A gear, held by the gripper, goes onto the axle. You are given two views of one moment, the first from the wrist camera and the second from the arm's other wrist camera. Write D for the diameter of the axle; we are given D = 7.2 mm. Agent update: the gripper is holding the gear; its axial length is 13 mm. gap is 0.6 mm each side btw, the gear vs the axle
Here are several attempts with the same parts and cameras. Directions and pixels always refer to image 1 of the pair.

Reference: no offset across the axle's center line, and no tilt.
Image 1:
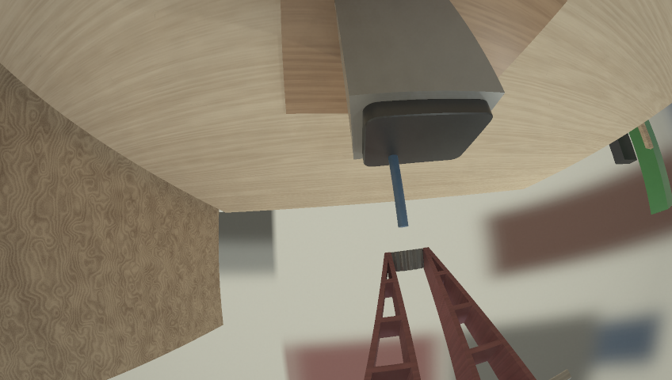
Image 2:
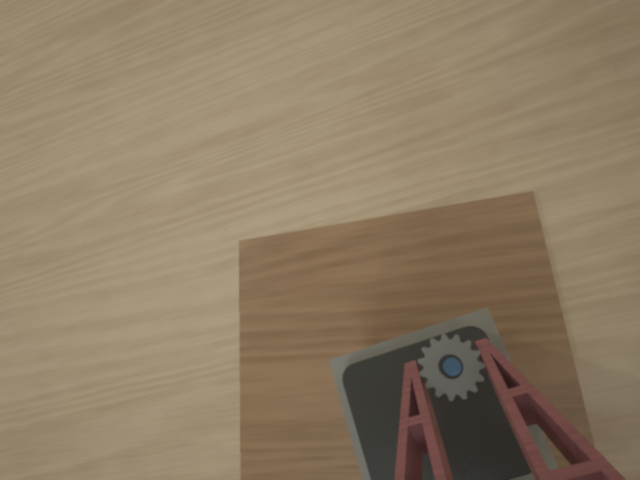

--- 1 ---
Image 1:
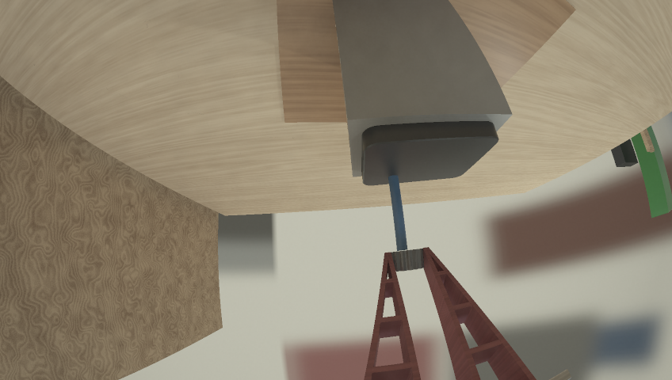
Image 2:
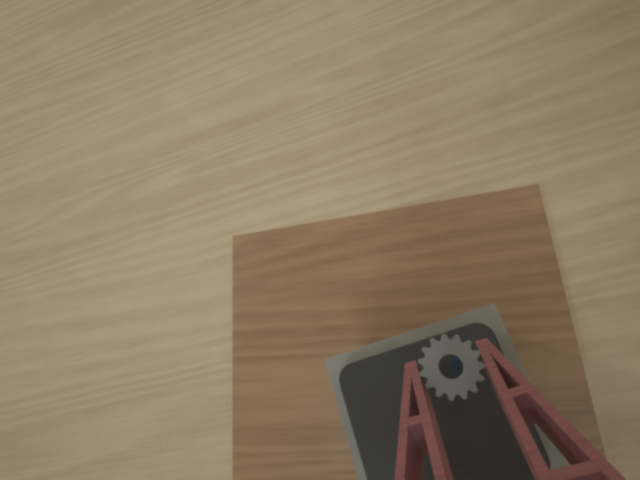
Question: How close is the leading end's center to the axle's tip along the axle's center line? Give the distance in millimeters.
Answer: 0 mm

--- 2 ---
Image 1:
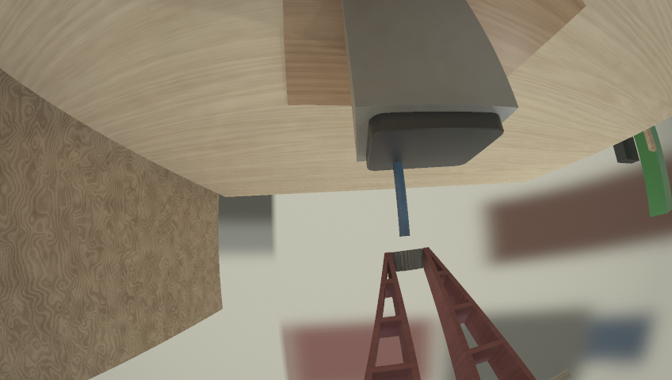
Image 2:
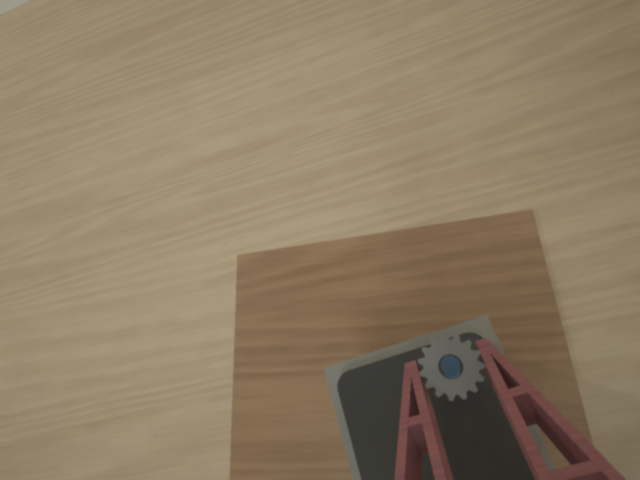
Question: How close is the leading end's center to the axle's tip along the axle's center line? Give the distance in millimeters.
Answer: 10 mm

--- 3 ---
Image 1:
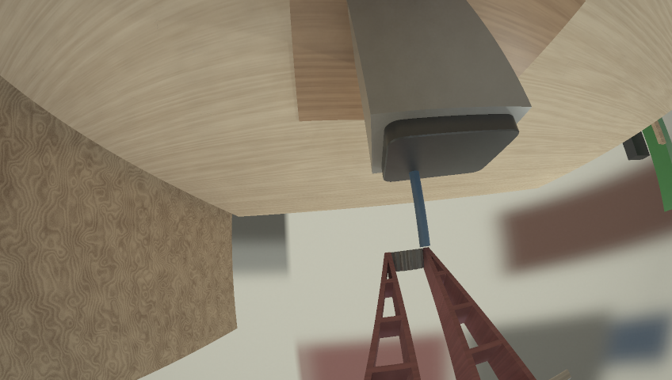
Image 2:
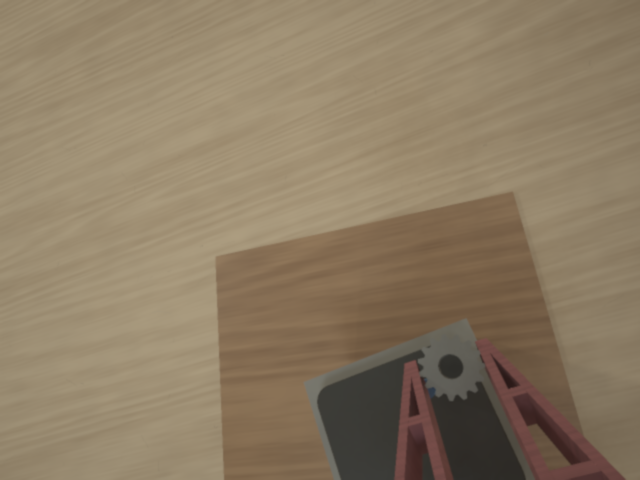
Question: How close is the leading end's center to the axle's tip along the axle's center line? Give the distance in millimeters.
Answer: 1 mm
